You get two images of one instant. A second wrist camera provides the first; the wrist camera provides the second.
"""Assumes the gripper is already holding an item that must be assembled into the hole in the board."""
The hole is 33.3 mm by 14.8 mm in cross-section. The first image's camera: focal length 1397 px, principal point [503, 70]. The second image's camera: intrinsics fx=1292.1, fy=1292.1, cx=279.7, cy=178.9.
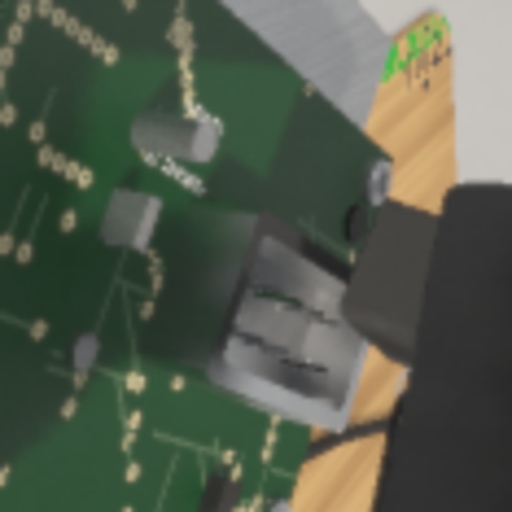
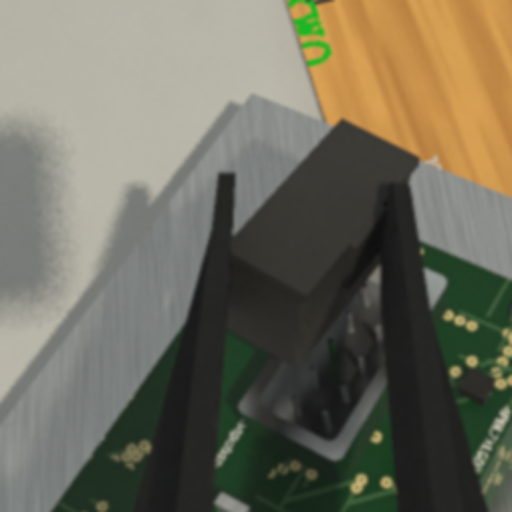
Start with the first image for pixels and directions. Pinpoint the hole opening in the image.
[305, 329]

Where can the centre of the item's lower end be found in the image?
[385, 283]

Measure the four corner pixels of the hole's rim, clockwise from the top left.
[264, 233], [374, 303], [341, 413], [222, 361]

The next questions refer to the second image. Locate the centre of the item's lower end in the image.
[313, 281]

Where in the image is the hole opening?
[345, 343]

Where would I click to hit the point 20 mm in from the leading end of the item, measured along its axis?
[325, 203]

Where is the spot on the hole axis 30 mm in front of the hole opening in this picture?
[328, 245]

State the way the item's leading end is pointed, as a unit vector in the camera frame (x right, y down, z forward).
[-0.07, 0.67, 0.74]

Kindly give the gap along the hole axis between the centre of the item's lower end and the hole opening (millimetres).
6.3 mm

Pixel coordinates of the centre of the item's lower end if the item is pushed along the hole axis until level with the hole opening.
[317, 300]

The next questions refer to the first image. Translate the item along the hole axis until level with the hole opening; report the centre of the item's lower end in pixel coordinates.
[341, 274]

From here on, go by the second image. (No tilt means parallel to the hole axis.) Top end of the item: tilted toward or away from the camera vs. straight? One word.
away

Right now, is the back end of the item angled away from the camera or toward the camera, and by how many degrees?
Away from the camera, 5 degrees

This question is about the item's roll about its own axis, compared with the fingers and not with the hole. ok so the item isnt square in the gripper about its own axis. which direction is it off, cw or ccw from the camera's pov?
cw

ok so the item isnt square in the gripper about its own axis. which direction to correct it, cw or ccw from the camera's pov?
ccw

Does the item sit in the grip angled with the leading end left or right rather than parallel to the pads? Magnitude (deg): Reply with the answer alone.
Left, 1°

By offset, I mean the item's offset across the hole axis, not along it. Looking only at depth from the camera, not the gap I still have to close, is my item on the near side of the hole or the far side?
It's on the far side.

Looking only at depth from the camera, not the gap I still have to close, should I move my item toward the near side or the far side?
Toward the near side.

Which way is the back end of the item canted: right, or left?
It's canted right.

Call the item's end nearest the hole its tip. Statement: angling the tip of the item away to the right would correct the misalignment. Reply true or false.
true

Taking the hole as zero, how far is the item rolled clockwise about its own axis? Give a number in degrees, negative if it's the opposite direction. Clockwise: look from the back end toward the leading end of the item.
1

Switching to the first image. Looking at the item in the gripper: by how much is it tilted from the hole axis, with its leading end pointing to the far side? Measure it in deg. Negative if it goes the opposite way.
-10

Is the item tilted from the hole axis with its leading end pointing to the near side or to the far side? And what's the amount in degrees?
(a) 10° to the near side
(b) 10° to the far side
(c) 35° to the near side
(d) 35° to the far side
a
